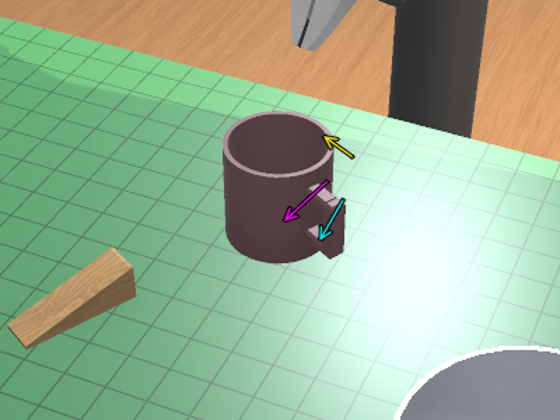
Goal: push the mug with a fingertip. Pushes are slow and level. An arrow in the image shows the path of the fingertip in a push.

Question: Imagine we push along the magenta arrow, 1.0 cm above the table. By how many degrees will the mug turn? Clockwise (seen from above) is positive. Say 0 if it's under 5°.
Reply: 0
